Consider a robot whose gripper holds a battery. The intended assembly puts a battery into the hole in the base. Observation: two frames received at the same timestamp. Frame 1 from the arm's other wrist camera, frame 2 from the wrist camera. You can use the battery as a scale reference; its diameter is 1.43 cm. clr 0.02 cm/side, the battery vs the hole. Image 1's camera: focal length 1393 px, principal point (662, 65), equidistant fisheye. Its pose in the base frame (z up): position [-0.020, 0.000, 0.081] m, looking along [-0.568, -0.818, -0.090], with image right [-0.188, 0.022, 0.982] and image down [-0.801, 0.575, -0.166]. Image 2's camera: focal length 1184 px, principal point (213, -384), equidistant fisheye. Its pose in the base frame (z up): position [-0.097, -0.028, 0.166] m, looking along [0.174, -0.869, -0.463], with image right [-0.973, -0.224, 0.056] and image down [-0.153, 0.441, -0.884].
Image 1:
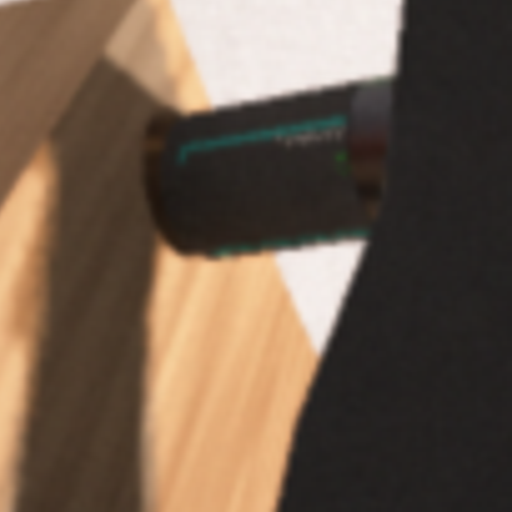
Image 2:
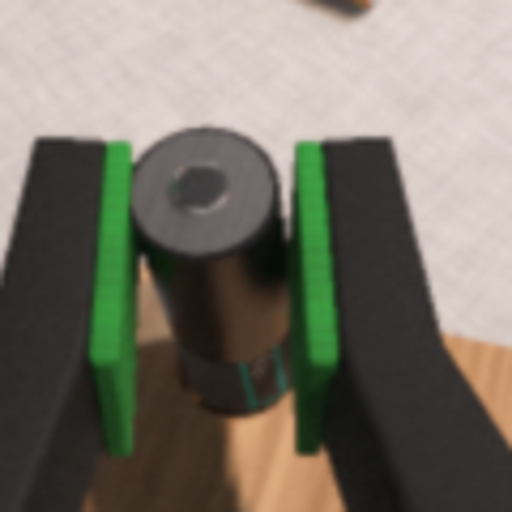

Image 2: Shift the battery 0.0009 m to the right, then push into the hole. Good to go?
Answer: No. That move goes the wrong way. Swing the battery's back end 7.4 degrees to the right and 8.7 degrees away from the viewer, pivoting on its tip. Shift the battery 0.0009 m to the left. Then push it straight in.
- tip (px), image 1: (203, 186)
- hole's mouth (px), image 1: (178, 181)
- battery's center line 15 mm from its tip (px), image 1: (335, 164)
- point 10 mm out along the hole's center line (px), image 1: (273, 166)
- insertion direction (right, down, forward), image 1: [-0.98, 0.17, 0.09]
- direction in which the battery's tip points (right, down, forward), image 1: [-0.94, 0.17, 0.29]
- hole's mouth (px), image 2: (235, 367)
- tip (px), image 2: (243, 362)
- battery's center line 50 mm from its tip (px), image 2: (201, 190)
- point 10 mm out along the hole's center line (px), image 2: (241, 333)
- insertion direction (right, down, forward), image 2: [-0.06, 0.88, 0.46]
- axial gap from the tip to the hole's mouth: 0.0023 m
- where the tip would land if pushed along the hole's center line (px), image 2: (242, 370)
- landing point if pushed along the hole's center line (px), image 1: (181, 189)
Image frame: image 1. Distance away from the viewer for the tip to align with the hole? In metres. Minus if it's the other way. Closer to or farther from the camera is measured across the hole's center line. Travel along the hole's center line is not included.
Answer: -0.0004
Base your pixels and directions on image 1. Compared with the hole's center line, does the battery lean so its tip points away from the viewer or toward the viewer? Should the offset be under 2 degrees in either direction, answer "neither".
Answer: away
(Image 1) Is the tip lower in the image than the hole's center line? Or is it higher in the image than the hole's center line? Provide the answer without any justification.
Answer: lower
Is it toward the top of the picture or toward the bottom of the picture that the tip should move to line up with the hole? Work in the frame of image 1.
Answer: up
